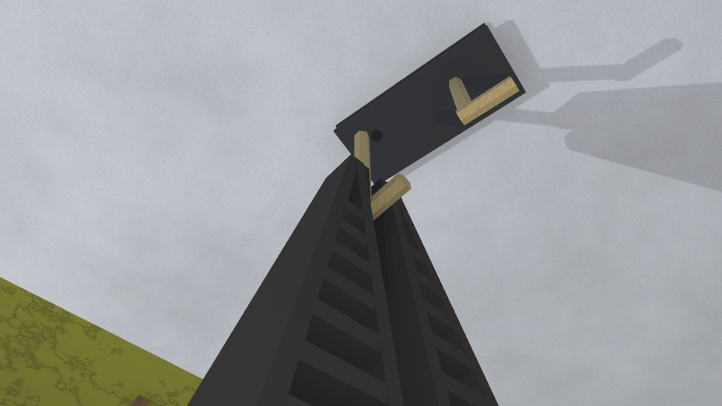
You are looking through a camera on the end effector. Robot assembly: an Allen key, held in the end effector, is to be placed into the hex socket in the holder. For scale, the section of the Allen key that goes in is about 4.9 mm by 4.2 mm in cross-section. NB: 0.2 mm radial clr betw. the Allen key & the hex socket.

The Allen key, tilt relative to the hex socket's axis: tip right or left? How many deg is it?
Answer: left, 7°
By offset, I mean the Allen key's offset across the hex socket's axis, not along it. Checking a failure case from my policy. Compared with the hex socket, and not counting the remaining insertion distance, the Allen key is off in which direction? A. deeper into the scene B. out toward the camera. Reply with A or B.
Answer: B
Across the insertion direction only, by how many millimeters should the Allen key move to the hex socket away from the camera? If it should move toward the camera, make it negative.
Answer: +6.0 mm
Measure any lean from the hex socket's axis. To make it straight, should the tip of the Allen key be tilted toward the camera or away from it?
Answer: The tip should be tilted 9° away from the camera.
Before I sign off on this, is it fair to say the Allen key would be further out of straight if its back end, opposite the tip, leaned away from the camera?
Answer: Yes
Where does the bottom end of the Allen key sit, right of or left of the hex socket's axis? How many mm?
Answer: left, 4.9 mm
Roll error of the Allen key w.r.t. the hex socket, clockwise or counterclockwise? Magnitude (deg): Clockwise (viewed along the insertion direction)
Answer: counterclockwise, 11°
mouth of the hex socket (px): (376, 136)
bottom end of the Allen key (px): (361, 136)
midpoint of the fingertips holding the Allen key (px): (362, 184)
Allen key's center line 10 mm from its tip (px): (362, 152)
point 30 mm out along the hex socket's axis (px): (371, 167)
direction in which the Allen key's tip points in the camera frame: [-0.04, -0.58, 0.81]
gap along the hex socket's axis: 20.5 mm
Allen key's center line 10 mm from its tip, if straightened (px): (359, 147)
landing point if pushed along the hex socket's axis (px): (366, 118)
